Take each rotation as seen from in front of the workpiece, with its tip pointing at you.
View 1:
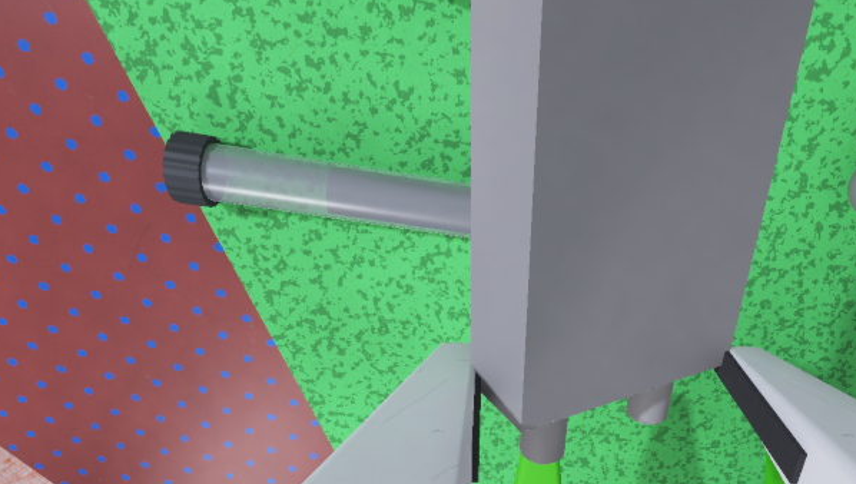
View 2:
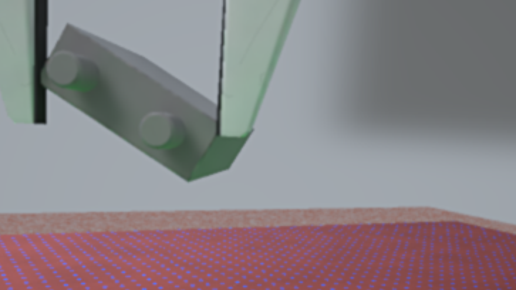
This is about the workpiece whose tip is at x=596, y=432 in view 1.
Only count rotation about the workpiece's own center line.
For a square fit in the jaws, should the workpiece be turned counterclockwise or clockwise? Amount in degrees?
Counterclockwise, 29°
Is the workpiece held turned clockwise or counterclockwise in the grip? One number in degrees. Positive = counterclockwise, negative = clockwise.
-29
